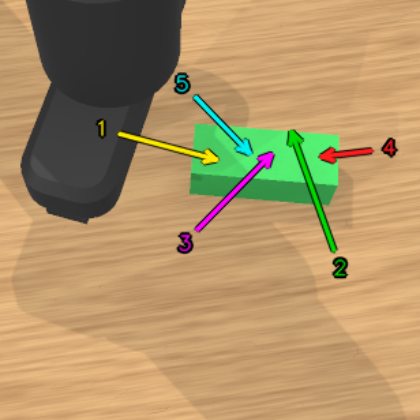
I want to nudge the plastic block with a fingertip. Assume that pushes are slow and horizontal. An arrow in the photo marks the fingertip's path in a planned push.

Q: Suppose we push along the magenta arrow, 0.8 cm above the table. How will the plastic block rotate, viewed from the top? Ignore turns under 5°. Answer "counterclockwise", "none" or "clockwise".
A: clockwise
